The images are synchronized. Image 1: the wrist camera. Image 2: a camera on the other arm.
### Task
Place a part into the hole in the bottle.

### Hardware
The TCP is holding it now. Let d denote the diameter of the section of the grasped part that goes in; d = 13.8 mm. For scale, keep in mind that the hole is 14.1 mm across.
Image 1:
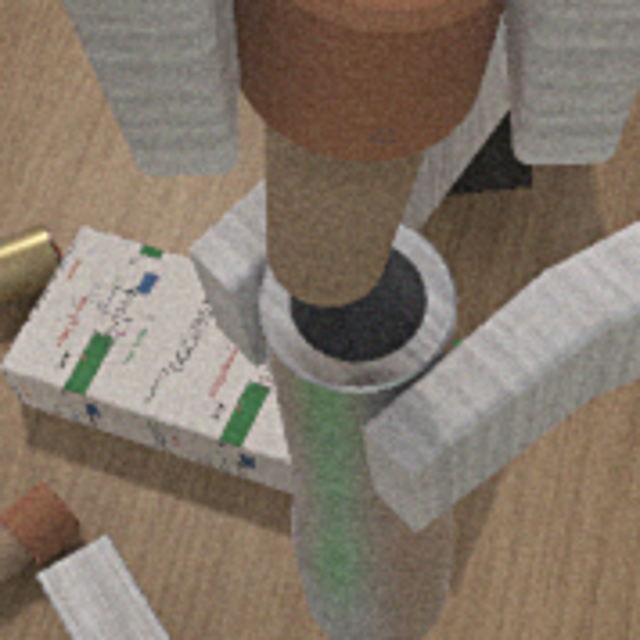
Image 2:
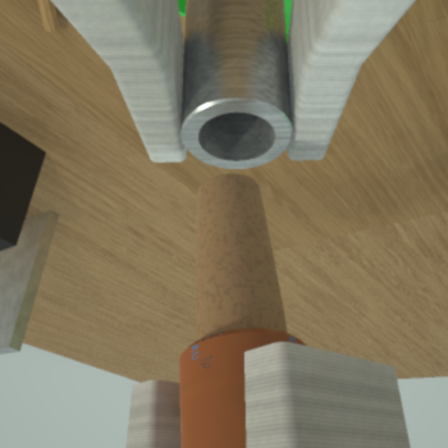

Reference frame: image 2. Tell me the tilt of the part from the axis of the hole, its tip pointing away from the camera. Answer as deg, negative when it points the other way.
6

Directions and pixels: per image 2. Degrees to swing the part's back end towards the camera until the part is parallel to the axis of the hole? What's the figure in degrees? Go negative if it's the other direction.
-6

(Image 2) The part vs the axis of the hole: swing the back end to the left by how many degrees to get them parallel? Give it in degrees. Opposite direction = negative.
4

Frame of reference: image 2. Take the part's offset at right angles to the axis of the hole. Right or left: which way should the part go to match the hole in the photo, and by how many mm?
Right, 1.6 mm

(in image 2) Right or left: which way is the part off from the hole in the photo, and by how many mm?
Left, 1.6 mm

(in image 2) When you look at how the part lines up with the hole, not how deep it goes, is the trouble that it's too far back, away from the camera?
Yes

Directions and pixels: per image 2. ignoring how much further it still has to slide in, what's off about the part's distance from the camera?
it's too far

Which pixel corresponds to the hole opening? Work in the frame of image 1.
(358, 299)

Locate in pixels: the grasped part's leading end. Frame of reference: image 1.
(326, 253)

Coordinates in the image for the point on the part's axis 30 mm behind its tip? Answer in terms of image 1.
(357, 59)

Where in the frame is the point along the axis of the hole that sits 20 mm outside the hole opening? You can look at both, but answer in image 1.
(351, 198)

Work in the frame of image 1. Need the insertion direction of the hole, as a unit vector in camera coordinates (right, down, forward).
[0.00, 0.36, 0.93]

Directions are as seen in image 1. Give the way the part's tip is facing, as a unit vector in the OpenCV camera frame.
[-0.13, 0.38, 0.92]

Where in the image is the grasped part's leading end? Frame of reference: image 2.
(228, 194)

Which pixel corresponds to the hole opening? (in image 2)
(236, 138)

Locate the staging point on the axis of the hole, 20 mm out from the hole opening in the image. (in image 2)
(238, 236)

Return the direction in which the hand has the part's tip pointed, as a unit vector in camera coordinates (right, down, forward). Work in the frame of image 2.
[-0.08, -0.87, 0.49]

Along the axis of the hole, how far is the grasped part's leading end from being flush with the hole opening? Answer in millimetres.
10.4 mm

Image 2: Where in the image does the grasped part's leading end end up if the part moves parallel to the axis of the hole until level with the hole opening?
(228, 146)

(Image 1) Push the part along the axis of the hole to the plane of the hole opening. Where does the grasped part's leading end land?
(331, 303)

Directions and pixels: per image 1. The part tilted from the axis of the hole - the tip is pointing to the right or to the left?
Left

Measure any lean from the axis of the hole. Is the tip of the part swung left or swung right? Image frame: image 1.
It's swung left.
